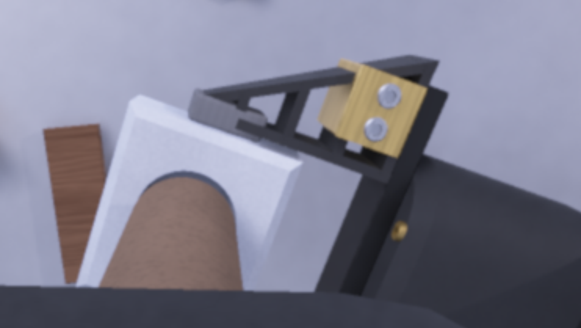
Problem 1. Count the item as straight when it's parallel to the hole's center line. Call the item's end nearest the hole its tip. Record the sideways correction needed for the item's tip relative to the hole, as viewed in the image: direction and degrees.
Right, 2°
